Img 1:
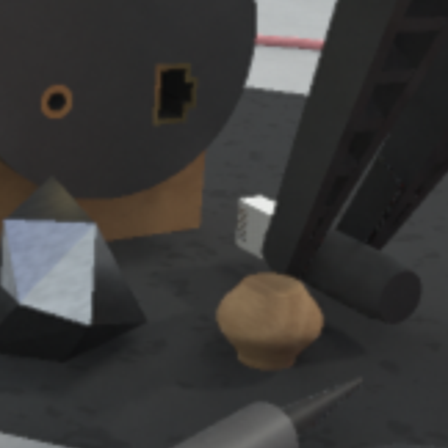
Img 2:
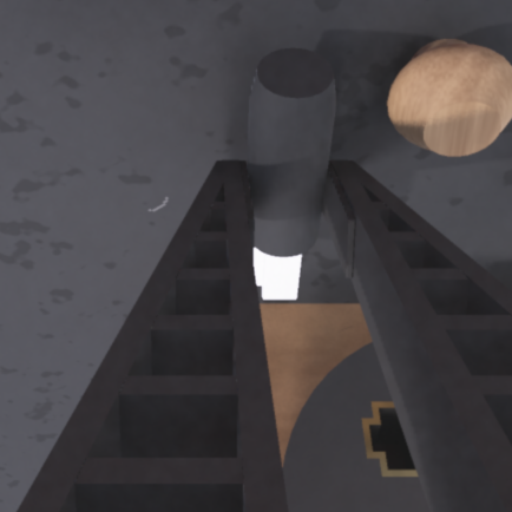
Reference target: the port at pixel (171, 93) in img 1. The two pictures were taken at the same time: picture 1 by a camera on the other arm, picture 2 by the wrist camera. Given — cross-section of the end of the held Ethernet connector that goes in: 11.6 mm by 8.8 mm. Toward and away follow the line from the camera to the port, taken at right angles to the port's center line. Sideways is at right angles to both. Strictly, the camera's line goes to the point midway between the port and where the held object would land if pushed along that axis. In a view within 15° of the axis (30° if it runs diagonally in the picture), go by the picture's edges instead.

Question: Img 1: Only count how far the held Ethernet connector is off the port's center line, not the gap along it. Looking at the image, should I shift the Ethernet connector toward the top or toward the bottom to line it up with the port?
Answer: Shift it toward the top of the image.
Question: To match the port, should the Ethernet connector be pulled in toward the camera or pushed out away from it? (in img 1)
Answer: Pulled in
